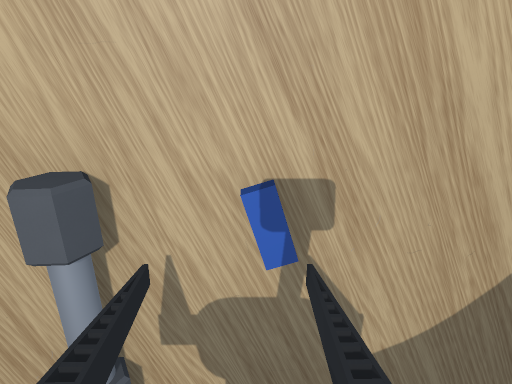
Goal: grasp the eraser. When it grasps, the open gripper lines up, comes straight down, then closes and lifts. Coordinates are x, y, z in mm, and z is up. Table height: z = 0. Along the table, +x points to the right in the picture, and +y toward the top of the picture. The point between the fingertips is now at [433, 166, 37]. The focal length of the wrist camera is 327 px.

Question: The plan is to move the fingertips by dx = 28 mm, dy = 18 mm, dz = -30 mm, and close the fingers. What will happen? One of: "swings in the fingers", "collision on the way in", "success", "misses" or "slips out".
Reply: success

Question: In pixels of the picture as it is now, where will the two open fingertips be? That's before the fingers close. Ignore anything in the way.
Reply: [204, 222] and [343, 223]

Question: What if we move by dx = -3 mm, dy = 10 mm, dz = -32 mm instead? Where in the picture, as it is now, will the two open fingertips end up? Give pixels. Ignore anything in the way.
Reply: [157, 233] and [294, 233]

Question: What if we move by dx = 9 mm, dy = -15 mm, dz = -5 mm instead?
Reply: [169, 291] and [318, 291]

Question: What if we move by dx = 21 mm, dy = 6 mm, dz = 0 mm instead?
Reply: [185, 264] and [343, 264]
